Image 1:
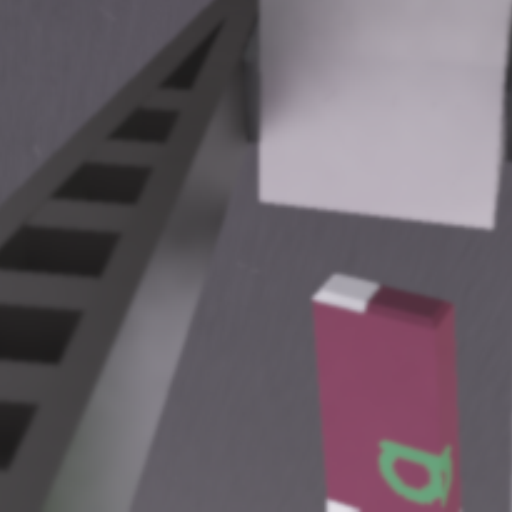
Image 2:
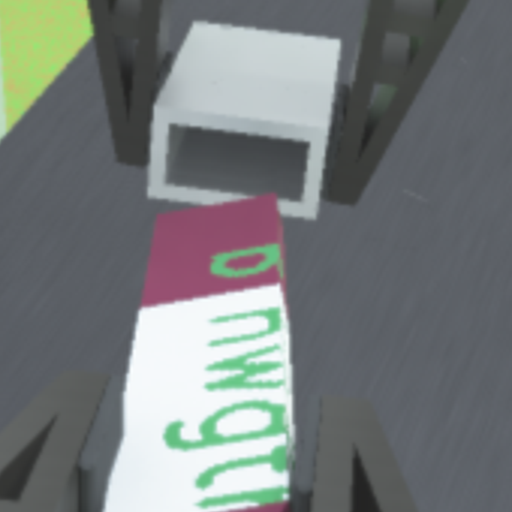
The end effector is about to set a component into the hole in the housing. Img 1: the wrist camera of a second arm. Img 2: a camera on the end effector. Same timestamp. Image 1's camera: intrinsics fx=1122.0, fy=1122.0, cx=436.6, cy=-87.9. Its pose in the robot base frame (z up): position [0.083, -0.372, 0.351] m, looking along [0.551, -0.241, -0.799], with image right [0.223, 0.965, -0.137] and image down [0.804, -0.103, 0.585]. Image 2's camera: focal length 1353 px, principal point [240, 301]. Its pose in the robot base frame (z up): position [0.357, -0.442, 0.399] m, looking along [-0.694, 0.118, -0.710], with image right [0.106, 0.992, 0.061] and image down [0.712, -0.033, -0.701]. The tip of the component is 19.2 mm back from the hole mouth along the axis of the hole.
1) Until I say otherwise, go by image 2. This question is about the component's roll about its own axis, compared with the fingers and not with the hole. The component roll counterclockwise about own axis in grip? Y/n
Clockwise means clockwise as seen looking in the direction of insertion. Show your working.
Across its tip, its midline runs from [167, 229] to [273, 209]
Square in the fingers, that would run from [166, 216] to [274, 222]
So it's rolled about 14° counterclockwise
Final answer: yes
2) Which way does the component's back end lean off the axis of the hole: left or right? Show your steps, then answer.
Tip at [220, 219]
50 mm back along its center line: [210, 376]
If it were straight, that would be at [170, 392]
The difference has a component of 34.2 px right
At about 8.41 px/mm, that's 34.2 / 8.41 = 4.1 mm
Its back end leans asin(4.1 / 50) = 5° that way, so its tip points left
Final answer: right
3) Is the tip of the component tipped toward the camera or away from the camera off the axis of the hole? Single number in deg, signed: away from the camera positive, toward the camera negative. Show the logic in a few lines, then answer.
Tip at [220, 219]
50 mm back along its center line: [210, 376]
If it were straight, that would be at [170, 392]
The difference has a component of 25.0 px toward the camera
At about 7.11 px/mm, that's 25.0 / 7.11 = 3.5 mm
Its back end leans asin(3.5 / 50) = 4° that way, so its tip points away from the camera
Final answer: 4
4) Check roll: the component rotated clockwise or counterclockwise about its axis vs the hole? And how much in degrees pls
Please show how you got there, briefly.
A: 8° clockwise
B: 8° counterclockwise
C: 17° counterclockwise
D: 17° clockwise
Across its tip, its midline runs from [167, 229] to [273, 209]
Matched to the hole, that would run from [166, 214] to [274, 224]
So it's rolled about 17° counterclockwise
Final answer: C
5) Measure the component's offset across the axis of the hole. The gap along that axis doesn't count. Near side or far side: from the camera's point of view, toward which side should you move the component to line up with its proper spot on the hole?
Near side
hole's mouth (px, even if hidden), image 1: [386, 178]
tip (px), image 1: [382, 295]
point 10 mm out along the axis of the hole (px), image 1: [383, 244]
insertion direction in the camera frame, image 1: [0.05, -0.94, -0.33]
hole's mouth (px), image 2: [236, 163]
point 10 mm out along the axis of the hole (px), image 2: [229, 187]
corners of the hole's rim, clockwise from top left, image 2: [168, 123], [310, 141], [302, 202], [164, 184]
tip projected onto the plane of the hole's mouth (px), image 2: [234, 171]
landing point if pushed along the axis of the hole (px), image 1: [387, 171]
